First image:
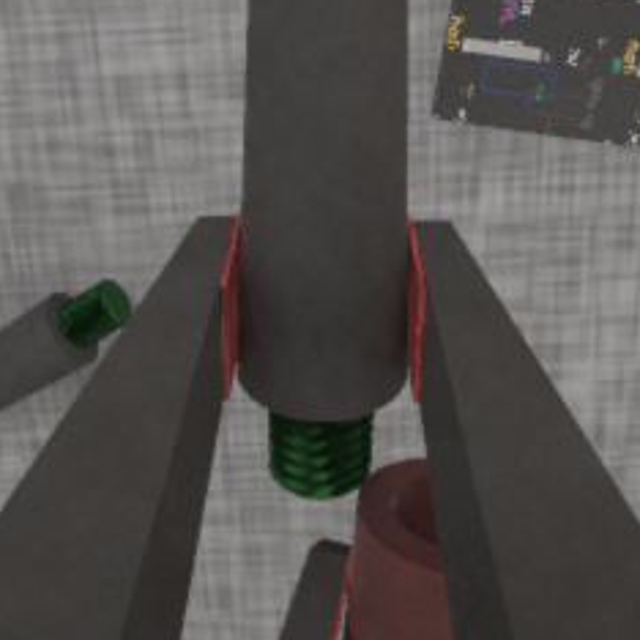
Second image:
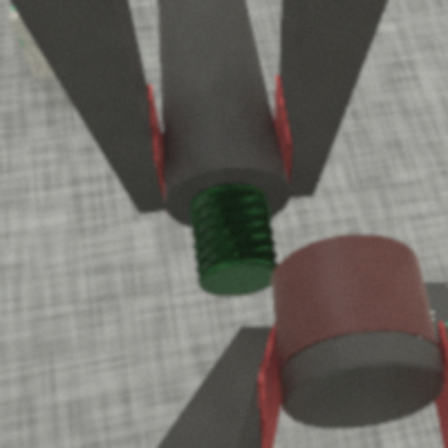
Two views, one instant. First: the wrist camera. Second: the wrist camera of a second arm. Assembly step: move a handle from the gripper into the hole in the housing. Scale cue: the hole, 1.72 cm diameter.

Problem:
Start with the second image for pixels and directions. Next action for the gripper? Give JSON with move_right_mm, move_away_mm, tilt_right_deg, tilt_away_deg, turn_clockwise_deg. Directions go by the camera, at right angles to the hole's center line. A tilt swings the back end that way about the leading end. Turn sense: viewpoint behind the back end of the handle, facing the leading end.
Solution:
{"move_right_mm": 19.9, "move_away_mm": -2.7, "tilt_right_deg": 3, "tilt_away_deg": 9, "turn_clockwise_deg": 0}
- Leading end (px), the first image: (320, 464)
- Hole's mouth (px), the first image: (450, 511)
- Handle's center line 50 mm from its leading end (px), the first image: (325, 155)
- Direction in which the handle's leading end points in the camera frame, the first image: [-0.01, 0.94, 0.33]
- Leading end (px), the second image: (239, 281)
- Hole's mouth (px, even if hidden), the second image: (346, 277)
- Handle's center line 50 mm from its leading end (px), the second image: (211, 72)
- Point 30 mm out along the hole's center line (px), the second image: (327, 156)
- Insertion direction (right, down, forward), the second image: [0.14, 0.84, -0.53]
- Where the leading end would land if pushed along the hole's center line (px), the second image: (240, 296)
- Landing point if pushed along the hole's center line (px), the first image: (318, 483)
